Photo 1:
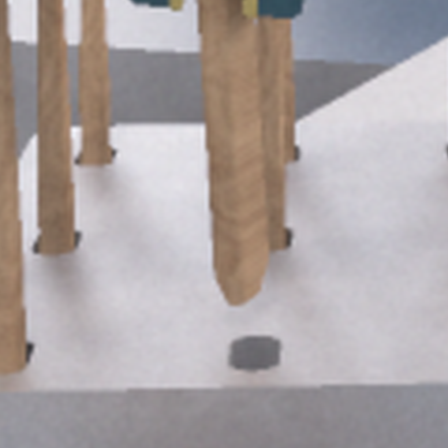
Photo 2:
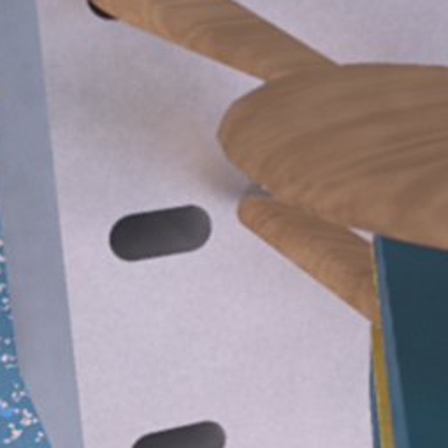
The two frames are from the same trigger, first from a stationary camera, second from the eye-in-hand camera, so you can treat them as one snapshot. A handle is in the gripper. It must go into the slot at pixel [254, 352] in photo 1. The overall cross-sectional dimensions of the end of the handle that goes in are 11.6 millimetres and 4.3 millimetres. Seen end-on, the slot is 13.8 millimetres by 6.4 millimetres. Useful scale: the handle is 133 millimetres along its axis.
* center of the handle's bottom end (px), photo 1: (243, 297)
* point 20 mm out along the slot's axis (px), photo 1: (252, 196)
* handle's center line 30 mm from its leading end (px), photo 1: (229, 71)
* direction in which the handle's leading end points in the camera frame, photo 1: [0.05, 0.99, 0.10]
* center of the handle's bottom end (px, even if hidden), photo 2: (267, 208)
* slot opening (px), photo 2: (161, 233)
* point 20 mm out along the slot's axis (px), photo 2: (208, 285)
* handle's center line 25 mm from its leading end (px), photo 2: (346, 262)
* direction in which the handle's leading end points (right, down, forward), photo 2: [-0.37, -0.24, 0.90]
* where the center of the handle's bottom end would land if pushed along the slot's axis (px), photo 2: (260, 202)
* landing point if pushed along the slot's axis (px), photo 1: (244, 319)
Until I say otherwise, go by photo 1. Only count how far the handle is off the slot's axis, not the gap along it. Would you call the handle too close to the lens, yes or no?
No
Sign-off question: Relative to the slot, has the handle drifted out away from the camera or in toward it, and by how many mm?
Out away from the camera, 13.7 mm
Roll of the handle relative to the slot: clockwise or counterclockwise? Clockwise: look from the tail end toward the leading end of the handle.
clockwise
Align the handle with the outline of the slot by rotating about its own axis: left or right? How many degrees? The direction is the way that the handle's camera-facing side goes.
right, 20 degrees
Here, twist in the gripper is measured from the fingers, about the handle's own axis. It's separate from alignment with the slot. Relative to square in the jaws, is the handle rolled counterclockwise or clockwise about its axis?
clockwise
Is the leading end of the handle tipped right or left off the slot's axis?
right
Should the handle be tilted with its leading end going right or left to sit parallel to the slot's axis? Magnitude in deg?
left, 3 degrees
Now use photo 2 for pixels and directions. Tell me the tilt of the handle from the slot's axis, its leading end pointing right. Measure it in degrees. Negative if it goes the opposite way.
0
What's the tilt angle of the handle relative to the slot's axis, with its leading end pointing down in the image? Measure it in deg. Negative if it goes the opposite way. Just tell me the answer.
+3
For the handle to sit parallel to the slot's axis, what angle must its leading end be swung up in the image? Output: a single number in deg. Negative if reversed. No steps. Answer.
+3
